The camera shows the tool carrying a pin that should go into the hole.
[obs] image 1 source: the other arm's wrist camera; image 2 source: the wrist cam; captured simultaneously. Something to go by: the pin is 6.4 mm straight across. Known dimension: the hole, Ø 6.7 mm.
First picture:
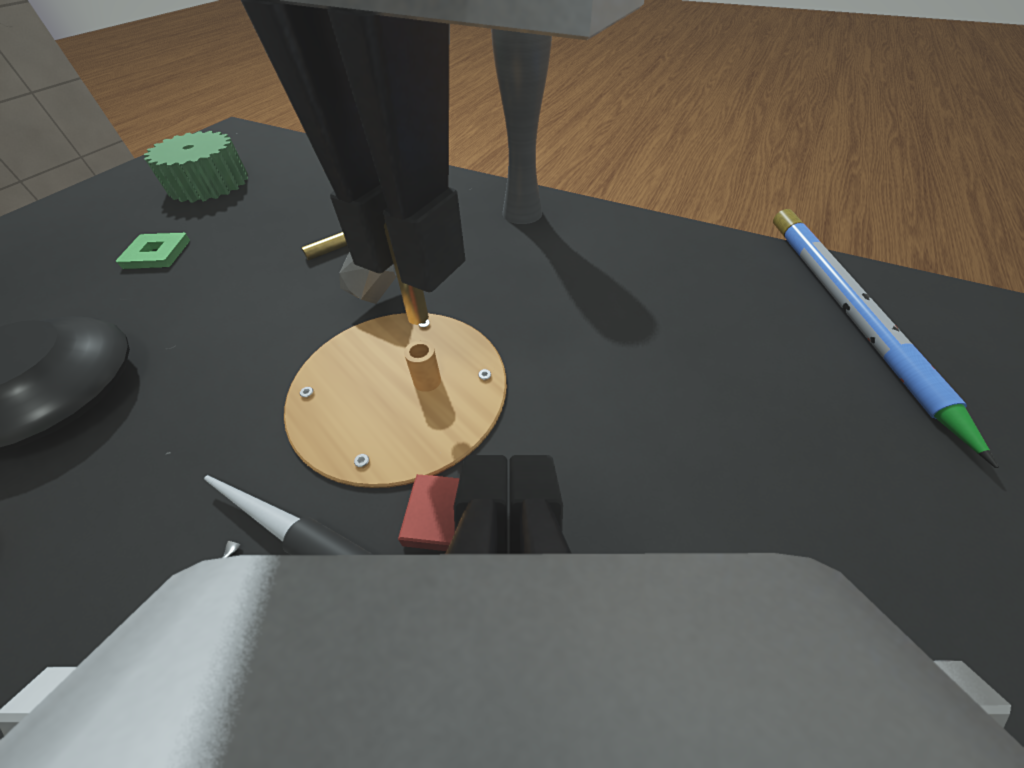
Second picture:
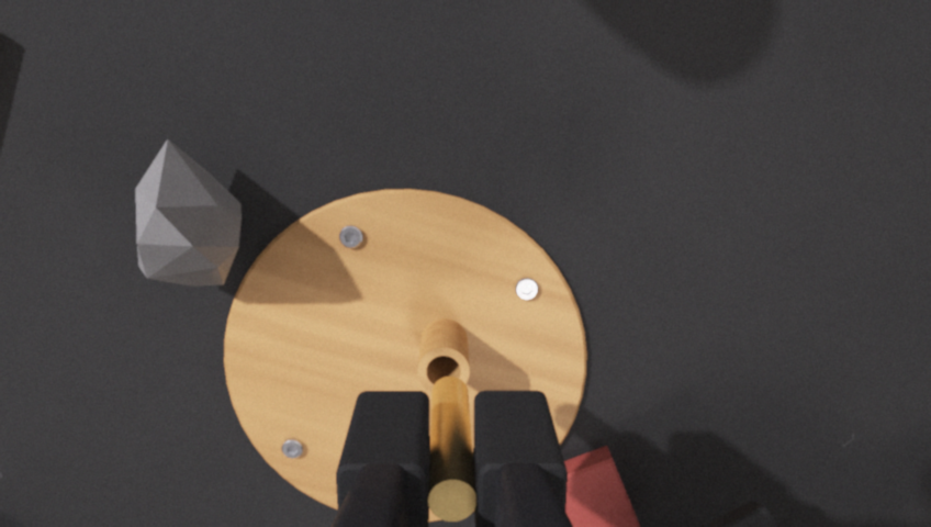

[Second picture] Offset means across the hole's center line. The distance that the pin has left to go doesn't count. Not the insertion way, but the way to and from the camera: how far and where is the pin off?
2 mm too close to the camera
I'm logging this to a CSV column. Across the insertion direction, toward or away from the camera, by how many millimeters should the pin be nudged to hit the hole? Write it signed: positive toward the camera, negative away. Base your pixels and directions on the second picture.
-2
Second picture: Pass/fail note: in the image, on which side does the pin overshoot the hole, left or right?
Right
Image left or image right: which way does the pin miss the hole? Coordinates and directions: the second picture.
Image right
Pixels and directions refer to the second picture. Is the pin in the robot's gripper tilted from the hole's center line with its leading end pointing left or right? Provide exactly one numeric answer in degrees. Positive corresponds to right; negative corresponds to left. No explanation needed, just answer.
-1
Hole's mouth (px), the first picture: (419, 350)
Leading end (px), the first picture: (418, 317)
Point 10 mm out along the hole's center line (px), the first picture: (413, 329)
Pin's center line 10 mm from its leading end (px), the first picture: (412, 292)
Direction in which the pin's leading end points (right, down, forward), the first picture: [0.01, 0.63, 0.78]
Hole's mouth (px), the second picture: (443, 371)
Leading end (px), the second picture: (449, 393)
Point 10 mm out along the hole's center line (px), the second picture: (443, 395)
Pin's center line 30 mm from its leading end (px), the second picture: (452, 493)
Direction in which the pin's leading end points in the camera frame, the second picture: [-0.02, -0.29, 0.96]
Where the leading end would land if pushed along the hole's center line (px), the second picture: (450, 361)
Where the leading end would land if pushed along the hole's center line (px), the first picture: (426, 348)
